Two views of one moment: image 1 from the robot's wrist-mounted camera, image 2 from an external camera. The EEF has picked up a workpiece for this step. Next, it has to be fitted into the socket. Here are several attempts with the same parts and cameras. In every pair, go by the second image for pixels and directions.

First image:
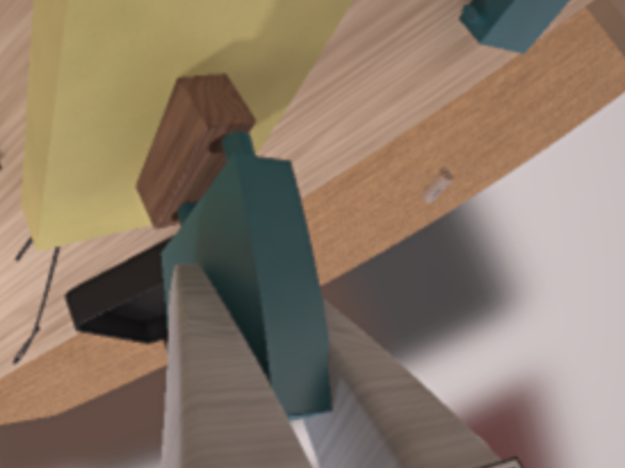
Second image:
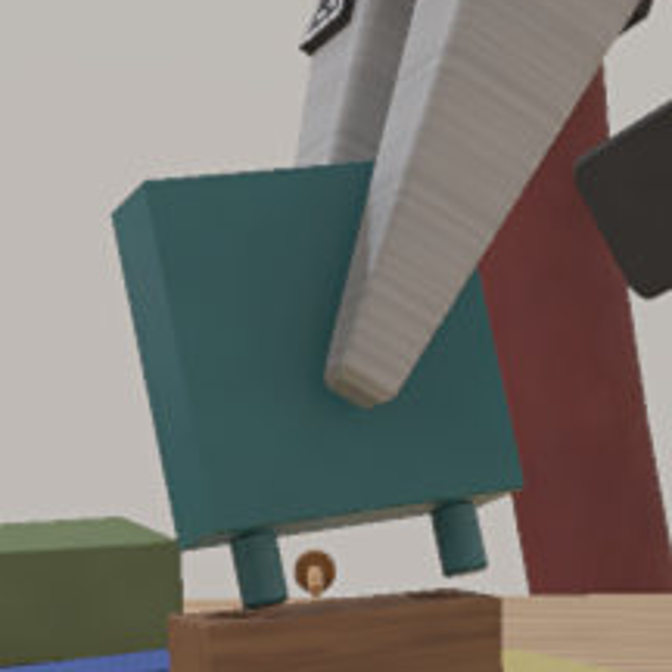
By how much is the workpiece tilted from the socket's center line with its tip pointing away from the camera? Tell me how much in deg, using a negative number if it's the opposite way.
-13
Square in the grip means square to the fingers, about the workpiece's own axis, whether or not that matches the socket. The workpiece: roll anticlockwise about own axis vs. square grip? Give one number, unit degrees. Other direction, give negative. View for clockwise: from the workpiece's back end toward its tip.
-4
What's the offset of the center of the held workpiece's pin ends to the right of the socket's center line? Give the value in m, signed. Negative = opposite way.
0.0059
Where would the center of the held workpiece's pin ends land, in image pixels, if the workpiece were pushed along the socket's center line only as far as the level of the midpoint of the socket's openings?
x=368, y=602

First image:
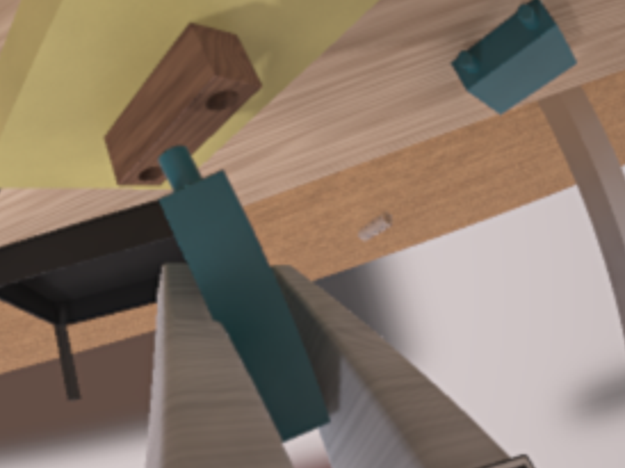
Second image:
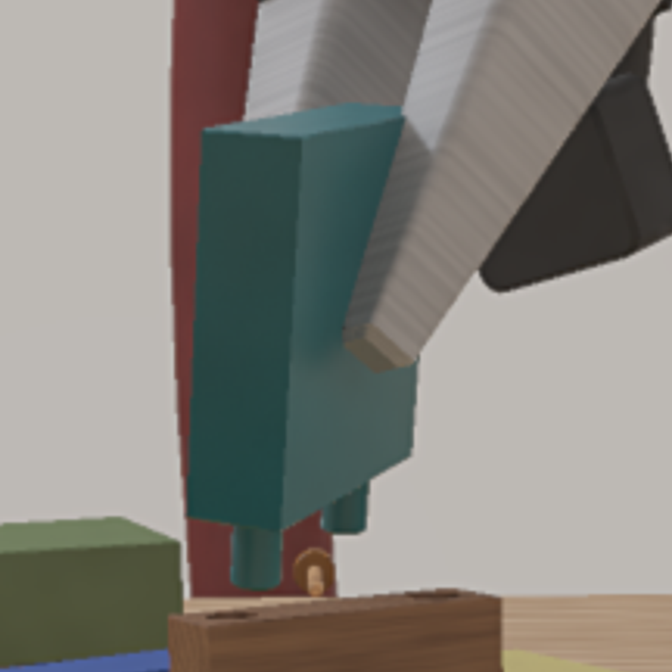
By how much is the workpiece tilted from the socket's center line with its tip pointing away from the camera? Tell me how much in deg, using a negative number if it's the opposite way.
10
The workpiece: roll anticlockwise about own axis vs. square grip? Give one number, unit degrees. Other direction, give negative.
22
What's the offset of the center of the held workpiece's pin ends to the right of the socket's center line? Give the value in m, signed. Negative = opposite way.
-0.0058
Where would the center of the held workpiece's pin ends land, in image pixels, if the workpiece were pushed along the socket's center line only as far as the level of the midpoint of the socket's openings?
x=303, y=607
